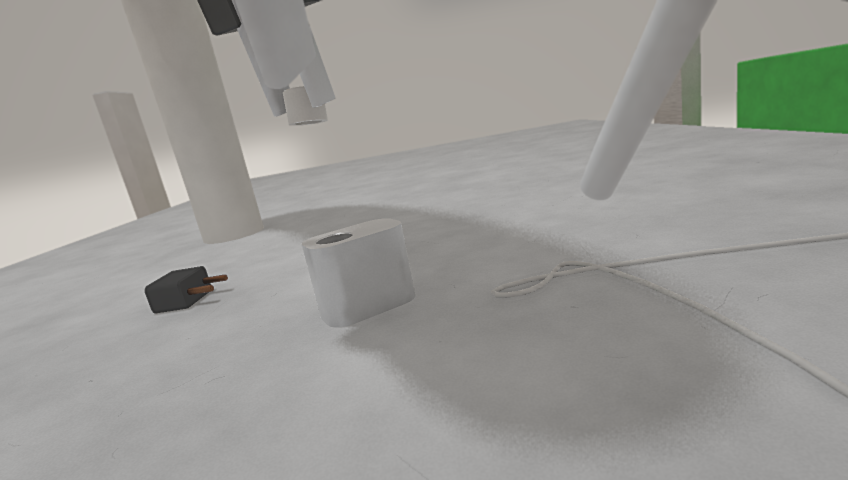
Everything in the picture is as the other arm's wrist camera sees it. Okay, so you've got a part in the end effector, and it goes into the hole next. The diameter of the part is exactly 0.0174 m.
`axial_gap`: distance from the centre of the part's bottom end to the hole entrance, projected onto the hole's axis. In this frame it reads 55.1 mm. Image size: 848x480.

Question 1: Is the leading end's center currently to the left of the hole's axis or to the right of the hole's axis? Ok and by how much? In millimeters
1.0 mm right

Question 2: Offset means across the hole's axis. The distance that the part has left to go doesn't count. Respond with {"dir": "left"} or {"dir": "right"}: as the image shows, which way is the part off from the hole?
{"dir": "right"}

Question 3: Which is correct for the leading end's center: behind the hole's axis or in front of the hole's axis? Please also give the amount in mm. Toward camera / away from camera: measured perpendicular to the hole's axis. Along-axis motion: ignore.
Unclear from this view: somewhere between 7.0 mm in front and 3.0 mm behind. I'd look again from closer, or from another side.

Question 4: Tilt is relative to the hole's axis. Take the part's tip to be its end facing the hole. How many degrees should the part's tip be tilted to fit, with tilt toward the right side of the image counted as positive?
3°

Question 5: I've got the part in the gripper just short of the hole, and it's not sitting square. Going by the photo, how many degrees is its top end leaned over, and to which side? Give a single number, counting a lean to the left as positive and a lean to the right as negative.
-3°

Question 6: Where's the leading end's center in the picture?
(308, 122)

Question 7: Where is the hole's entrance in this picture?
(334, 237)

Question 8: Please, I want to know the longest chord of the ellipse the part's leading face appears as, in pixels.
39

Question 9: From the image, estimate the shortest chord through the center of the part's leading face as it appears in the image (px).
4

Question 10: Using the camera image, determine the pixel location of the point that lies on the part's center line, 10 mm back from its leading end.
(304, 99)

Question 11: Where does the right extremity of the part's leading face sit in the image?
(327, 120)

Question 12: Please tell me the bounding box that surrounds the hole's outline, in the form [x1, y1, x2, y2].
[315, 232, 352, 243]

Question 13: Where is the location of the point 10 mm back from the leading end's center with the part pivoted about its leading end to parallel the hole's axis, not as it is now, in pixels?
(302, 99)

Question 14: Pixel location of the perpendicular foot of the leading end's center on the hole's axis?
(306, 123)

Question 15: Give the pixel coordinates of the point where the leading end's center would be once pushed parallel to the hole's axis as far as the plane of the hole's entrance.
(336, 238)
